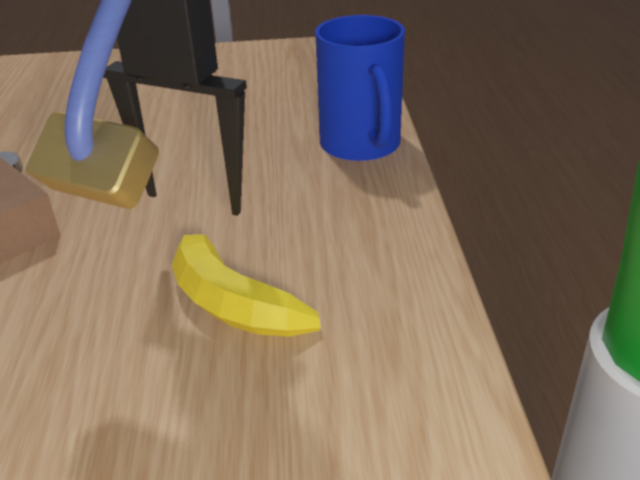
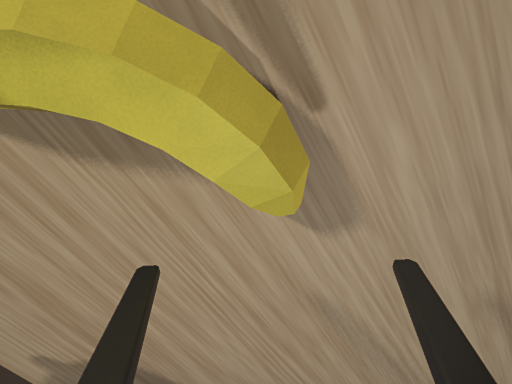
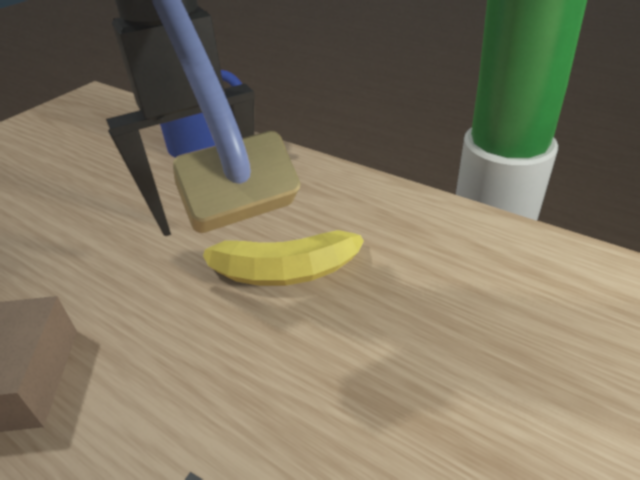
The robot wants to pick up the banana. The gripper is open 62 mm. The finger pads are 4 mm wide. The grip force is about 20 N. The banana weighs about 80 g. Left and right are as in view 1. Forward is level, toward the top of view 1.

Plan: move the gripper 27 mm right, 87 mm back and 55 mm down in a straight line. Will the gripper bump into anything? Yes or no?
Yes
